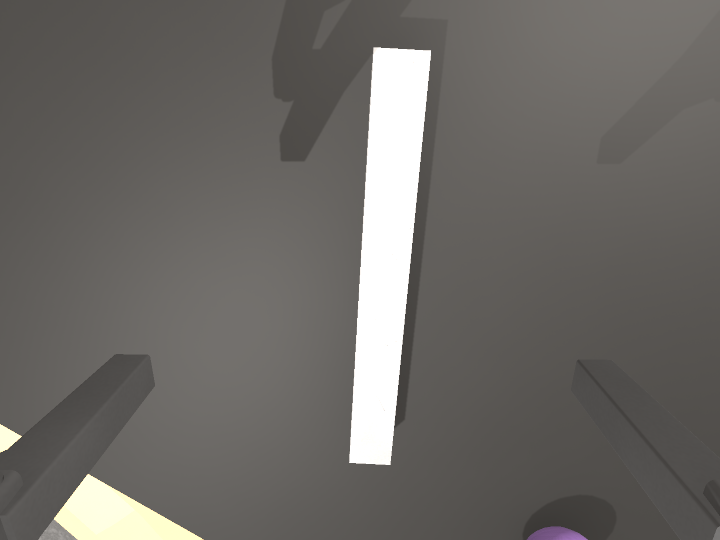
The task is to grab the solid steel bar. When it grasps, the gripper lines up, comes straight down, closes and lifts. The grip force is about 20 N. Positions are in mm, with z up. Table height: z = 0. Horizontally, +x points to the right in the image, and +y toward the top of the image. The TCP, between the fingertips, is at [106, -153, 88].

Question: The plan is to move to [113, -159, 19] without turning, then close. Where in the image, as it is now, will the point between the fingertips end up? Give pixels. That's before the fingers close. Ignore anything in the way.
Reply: [379, 292]

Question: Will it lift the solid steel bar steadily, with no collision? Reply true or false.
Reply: true

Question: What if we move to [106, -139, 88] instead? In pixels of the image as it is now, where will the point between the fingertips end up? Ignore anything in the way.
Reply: [362, 324]

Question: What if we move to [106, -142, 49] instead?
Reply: [363, 279]

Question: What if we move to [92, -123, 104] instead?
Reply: [293, 287]

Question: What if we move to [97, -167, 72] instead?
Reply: [331, 385]

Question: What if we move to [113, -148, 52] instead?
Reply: [384, 299]

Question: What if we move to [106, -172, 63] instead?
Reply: [362, 381]

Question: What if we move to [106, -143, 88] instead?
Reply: [362, 340]
